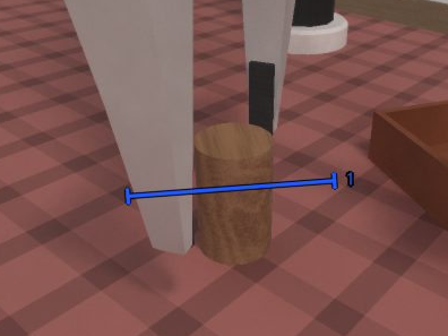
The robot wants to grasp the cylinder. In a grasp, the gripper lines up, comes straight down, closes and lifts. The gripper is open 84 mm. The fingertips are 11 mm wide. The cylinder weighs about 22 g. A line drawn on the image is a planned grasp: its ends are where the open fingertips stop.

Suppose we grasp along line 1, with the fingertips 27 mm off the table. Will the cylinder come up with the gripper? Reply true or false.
true
